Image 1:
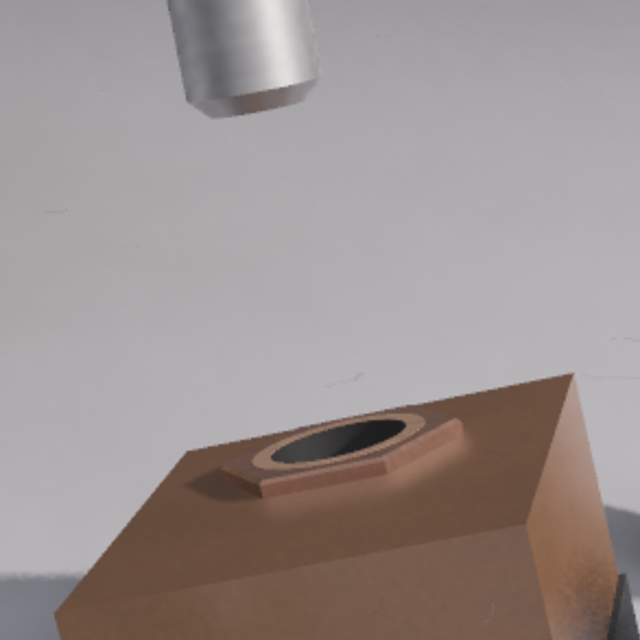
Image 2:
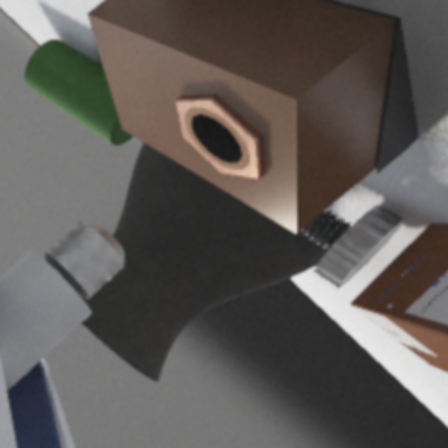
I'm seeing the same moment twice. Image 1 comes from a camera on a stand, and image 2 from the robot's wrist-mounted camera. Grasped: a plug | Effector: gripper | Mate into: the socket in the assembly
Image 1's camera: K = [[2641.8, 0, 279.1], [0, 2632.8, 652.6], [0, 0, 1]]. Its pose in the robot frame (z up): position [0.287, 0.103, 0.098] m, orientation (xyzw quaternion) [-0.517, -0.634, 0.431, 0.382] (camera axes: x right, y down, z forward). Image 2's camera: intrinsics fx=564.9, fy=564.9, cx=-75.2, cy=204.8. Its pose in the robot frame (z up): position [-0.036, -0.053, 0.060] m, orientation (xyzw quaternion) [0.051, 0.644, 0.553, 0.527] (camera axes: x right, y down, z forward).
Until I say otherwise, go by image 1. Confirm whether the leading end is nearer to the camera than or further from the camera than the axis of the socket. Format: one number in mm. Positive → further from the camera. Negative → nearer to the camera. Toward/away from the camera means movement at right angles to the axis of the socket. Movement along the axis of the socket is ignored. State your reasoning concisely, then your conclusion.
Image 1: leading end at (257, 109), socket at (338, 441)
Image 2: leading end at (107, 238), socket at (215, 138)
Let g be the gap along the axis, d the offset away from image 1's camera, and s the offset to the right in image 1
s ≈ 0.1 mm
In image 1 it looks 33.1 mm out along the axis: 0.98 g + 0.21 d = 33.1
In image 2 it looks 1.8 mm across the axis (down is positive): 0.69 d + 0.72 s = 1.8
Solving: g = 33.2 mm, d = 2.5 mm
Answer: 2.5
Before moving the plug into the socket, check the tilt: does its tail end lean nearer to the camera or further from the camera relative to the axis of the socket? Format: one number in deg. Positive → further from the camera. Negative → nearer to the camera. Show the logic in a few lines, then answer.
If it were straight, the plug would be seen about 85° from end-on
It's seen about 87° from end-on
Its tail end leans 87 - 85 = 2° further from the camera, so its leading end points nearer to the camera
Answer: 2
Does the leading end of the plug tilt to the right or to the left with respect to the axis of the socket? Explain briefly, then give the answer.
Leading end at (257, 109)
10 mm back along its center line: (238, 5)
If it were straight, that would be at (232, 6)
The difference has a component of 5.9 px to the right
At about 10.45 px/mm, that's 5.9 / 10.45 = 0.6 mm
Its tail end leans asin(0.6 / 10) = 3° that way, so its leading end points to the left
Answer: left
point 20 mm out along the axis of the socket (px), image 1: (290, 246)
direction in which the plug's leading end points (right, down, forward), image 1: [0.19, 0.95, 0.26]
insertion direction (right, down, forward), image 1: [0.24, 0.93, 0.28]
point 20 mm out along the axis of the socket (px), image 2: (146, 195)
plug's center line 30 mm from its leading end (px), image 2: (5, 331)
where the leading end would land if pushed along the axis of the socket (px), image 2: (224, 142)
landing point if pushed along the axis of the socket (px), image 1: (338, 435)
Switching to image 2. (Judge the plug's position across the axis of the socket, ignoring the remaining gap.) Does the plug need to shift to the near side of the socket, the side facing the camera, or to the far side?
far
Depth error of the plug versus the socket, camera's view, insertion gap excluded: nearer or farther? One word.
nearer
